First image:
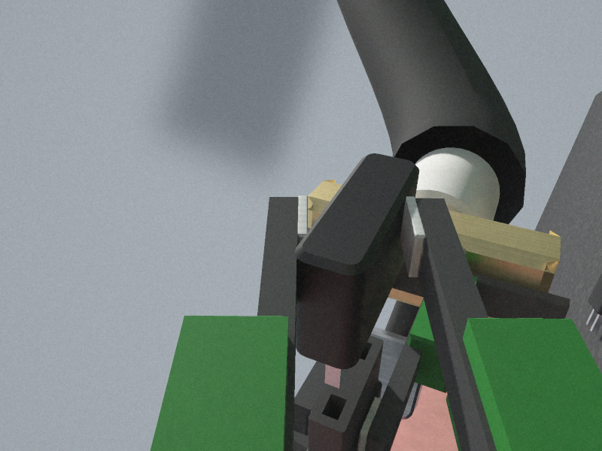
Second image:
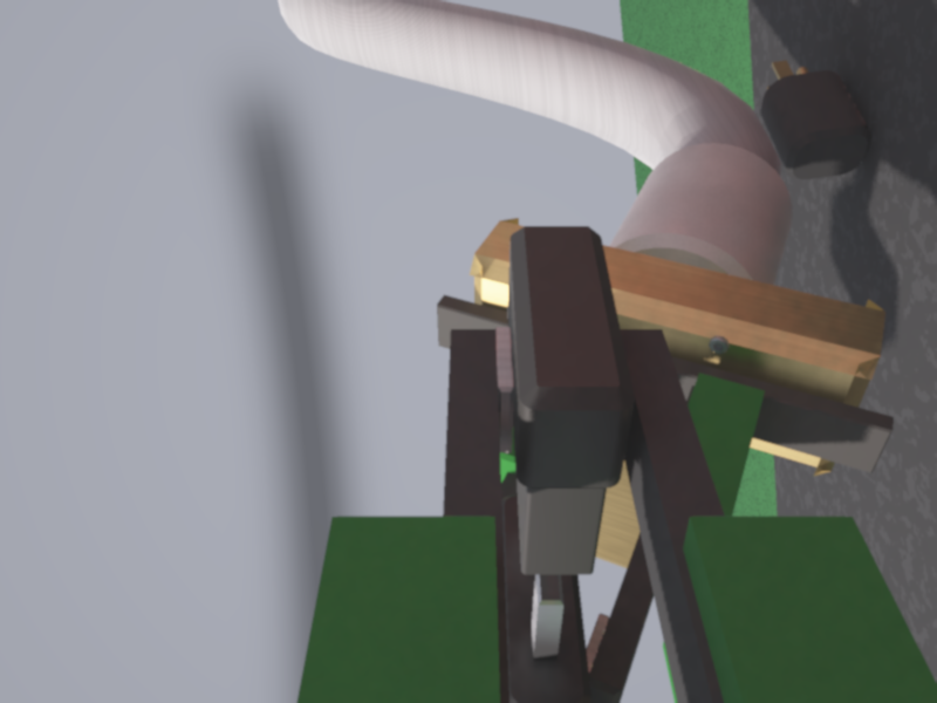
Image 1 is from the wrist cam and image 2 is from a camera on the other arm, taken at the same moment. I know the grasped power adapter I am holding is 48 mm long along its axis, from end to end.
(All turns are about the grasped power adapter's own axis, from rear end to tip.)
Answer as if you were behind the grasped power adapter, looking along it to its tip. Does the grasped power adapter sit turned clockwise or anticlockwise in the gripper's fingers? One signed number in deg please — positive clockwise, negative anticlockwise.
24.0
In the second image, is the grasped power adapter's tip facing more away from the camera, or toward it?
toward
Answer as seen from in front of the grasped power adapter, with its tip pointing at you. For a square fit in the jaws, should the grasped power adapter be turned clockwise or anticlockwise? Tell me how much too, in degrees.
24.0° clockwise
